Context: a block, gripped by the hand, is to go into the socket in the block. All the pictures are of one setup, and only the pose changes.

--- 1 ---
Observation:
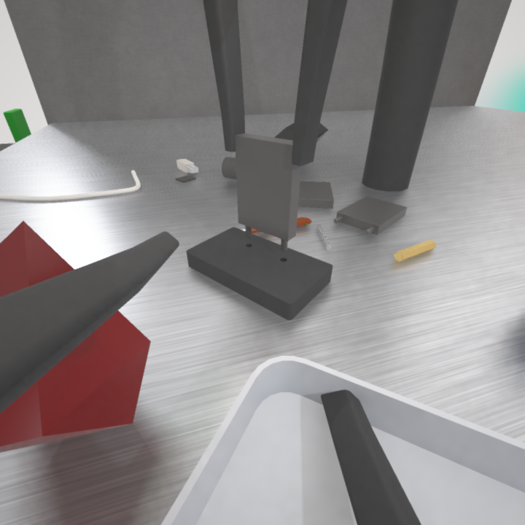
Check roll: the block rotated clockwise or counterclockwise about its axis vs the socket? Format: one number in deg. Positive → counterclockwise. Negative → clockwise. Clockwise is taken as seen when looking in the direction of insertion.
0
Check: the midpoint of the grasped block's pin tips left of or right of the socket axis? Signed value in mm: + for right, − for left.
0.0
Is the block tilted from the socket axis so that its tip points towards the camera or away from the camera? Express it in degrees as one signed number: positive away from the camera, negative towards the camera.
0
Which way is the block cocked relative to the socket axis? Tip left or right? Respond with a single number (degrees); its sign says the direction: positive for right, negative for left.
0
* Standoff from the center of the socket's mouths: 8.1 mm

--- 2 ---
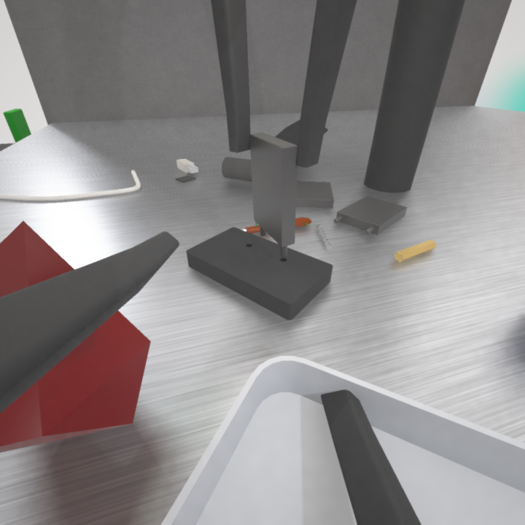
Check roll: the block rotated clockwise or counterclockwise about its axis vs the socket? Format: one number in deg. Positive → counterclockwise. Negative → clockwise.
-27
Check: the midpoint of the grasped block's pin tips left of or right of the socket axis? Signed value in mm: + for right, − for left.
5.4
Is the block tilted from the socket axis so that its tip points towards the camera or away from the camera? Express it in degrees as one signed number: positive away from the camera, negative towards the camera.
1
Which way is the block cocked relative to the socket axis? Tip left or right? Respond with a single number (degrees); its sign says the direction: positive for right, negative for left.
2
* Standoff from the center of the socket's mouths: 8.5 mm

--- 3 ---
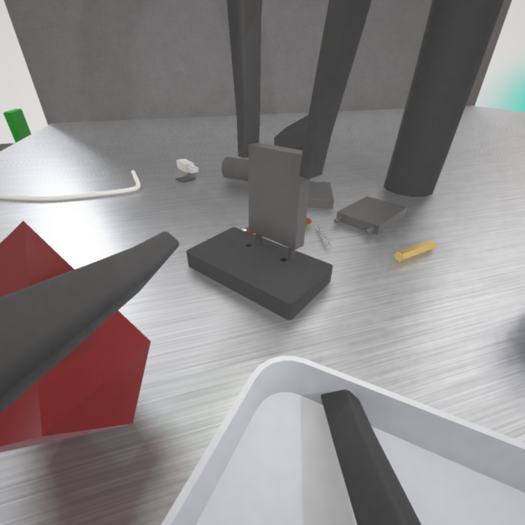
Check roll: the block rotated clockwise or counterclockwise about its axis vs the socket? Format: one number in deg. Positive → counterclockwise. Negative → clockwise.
-6
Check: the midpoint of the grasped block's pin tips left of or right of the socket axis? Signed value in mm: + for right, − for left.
6.5
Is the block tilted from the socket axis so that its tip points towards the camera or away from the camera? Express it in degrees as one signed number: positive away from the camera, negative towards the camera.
-2
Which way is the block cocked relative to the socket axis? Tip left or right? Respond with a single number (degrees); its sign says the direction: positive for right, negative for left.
0
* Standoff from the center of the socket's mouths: 2.6 mm

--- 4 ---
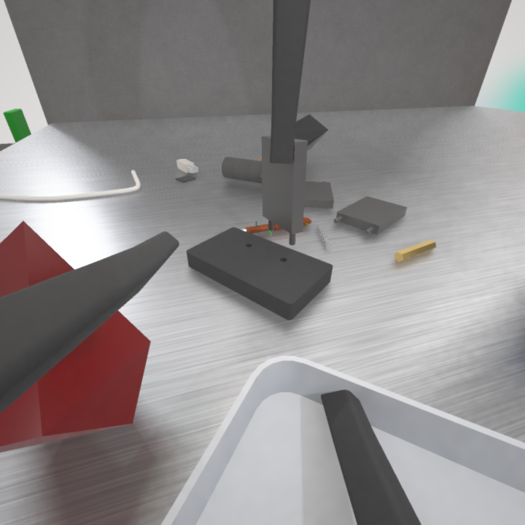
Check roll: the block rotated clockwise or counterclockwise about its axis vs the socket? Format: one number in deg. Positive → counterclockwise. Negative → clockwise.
-24
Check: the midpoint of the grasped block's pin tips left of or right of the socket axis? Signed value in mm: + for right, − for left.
11.6
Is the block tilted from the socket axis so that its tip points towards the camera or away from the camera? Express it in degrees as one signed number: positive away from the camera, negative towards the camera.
-5
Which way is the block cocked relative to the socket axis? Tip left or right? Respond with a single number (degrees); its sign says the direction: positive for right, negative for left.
1
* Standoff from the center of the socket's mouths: 4.4 mm

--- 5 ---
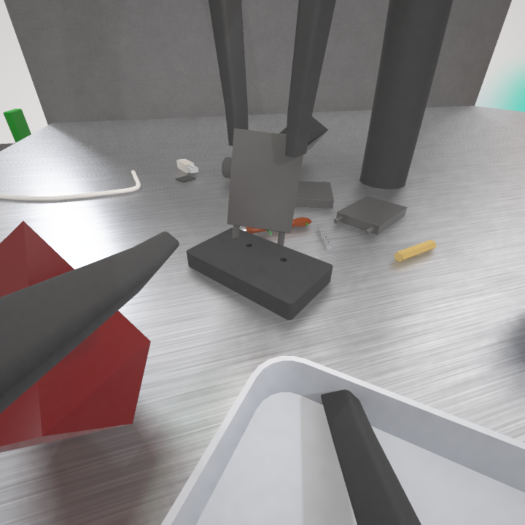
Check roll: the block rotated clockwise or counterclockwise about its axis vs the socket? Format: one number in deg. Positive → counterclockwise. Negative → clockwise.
30
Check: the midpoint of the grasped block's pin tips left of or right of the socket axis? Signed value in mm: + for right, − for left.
-5.7
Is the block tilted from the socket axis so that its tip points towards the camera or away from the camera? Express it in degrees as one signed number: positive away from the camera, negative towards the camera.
-11
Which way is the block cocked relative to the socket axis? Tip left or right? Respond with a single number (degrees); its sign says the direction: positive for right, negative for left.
-6
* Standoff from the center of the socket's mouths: 11.5 mm
